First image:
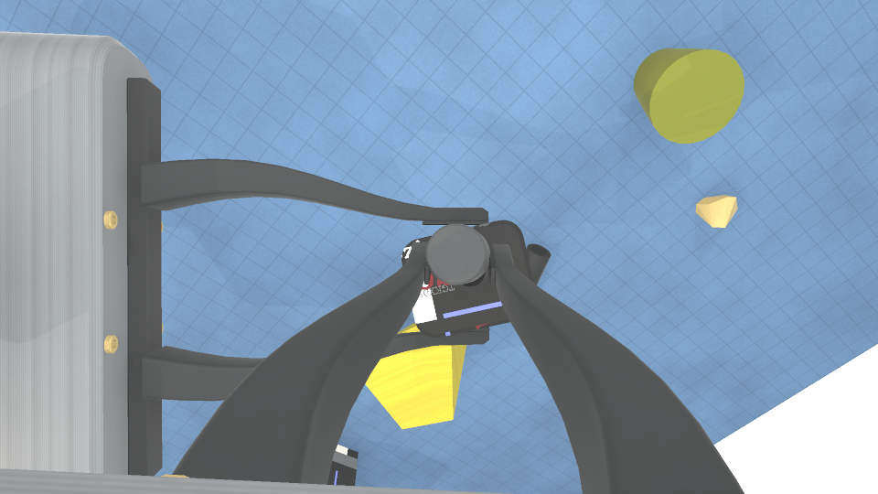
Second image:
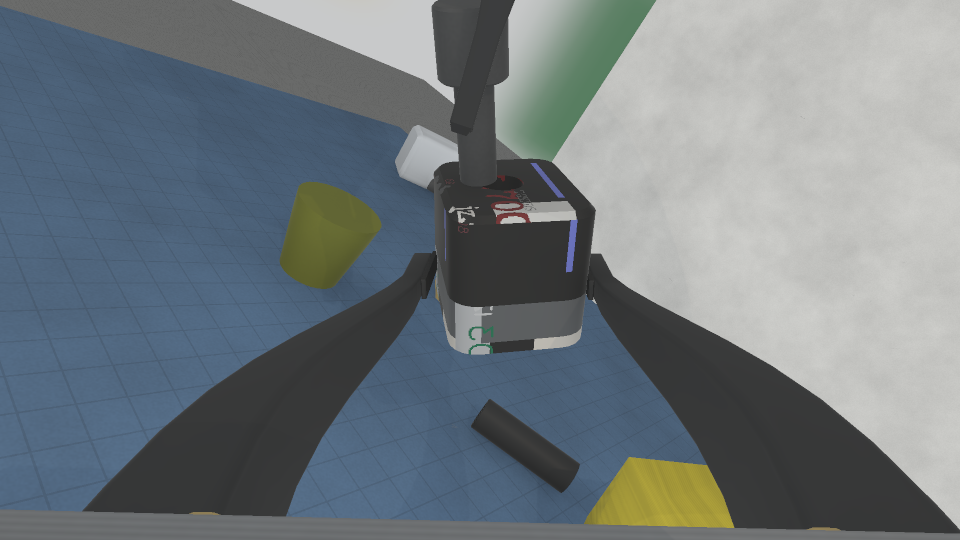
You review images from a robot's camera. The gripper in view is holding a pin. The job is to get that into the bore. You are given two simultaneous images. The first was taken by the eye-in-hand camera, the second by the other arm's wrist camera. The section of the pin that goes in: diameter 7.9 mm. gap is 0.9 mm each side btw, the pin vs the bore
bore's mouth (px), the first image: (470, 273)
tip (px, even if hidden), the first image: (471, 257)
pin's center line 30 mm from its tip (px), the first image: (458, 254)
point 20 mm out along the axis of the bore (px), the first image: (472, 279)
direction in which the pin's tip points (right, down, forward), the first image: [0.16, 0.03, 0.99]
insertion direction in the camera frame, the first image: [0.04, -0.03, 1.00]
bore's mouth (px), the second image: (501, 182)
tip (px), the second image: (478, 178)
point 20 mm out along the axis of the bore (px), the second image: (504, 85)
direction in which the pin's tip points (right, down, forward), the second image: [0.05, 0.82, 0.58]
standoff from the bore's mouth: 0.7 mm
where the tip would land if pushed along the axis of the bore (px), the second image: (478, 181)
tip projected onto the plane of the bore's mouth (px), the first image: (471, 257)
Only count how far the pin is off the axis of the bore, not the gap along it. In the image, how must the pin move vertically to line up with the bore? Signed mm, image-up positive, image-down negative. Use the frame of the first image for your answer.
-4.8 mm
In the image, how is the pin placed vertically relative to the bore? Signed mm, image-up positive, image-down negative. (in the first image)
+4.8 mm
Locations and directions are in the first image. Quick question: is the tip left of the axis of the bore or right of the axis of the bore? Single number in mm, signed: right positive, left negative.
+0.1
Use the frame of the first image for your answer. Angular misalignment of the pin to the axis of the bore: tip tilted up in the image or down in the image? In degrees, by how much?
down, 3 degrees
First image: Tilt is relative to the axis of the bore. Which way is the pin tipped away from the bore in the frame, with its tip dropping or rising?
dropping
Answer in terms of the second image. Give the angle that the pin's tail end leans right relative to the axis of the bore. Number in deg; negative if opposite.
-3
